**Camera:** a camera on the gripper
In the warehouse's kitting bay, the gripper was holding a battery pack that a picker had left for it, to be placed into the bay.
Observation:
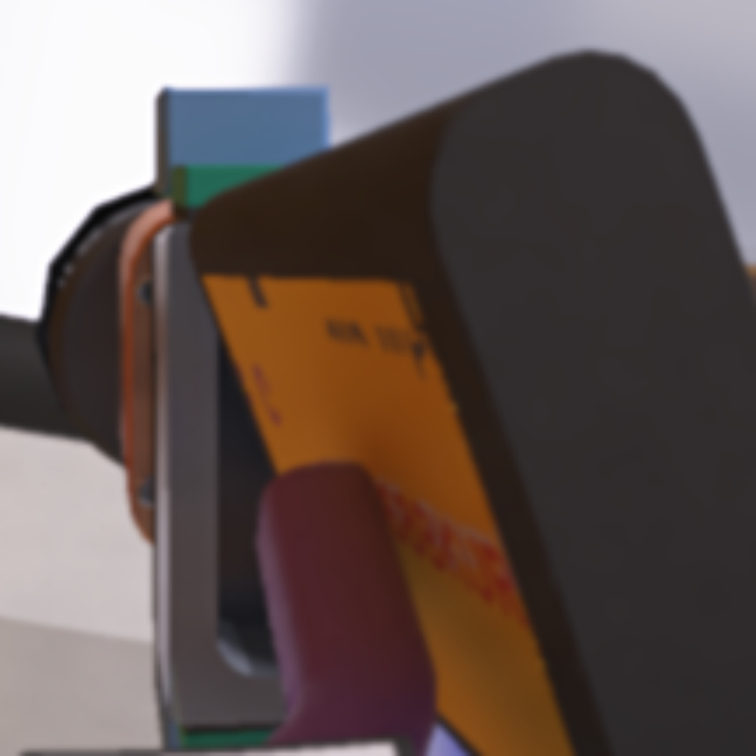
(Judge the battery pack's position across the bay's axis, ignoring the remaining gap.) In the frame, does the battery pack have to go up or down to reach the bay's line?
It has to go down in the frame.
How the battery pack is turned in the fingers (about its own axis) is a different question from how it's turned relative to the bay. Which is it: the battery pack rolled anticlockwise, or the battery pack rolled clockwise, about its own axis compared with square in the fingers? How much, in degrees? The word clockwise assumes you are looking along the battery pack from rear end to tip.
21° anticlockwise
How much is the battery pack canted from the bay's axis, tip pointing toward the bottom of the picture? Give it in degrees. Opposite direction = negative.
0
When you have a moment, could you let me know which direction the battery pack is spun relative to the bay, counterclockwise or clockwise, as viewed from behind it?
Counterclockwise
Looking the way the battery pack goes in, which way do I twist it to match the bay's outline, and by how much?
Clockwise, 21°
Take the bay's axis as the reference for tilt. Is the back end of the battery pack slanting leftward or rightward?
It slants rightward.
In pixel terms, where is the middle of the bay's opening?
(281, 481)
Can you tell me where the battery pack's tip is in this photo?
(319, 406)
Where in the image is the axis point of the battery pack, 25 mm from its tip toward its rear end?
(395, 440)
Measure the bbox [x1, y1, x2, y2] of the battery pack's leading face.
[187, 182, 442, 619]
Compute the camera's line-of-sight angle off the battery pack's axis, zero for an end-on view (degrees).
15
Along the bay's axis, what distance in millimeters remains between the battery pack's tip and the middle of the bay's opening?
Unclear from nearly end-on: probably 15 to 30 mm. A side view would help.
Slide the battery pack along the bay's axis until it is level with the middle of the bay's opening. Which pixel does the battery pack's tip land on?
(290, 388)
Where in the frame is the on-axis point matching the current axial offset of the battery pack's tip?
(309, 512)
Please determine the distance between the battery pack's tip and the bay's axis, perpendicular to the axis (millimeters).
11
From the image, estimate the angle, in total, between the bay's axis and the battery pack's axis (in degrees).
3
